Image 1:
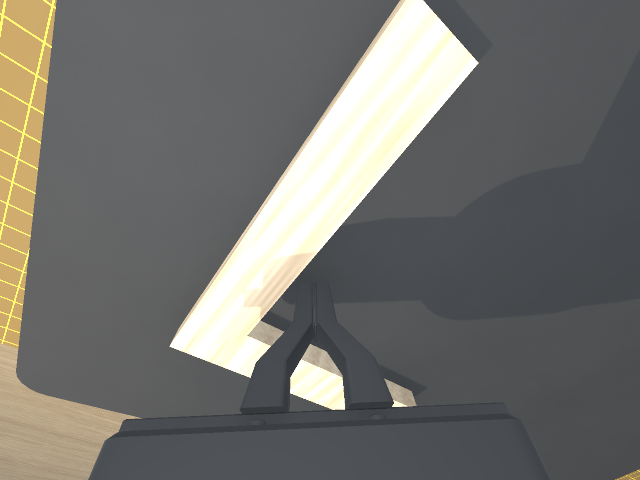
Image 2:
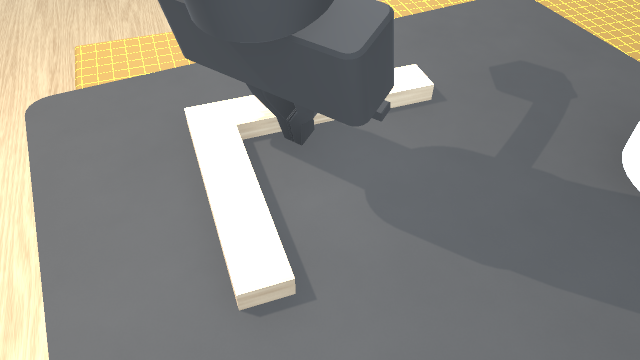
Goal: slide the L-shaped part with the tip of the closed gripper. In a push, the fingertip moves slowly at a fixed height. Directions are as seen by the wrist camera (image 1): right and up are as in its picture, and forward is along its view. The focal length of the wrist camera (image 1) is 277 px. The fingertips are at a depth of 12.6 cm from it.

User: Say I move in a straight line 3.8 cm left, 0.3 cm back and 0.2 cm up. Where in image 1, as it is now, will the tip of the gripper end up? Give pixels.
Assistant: (227, 288)

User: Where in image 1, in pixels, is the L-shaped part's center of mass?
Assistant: (307, 307)

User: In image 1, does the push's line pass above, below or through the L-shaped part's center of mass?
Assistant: Above it

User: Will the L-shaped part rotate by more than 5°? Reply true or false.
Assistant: true
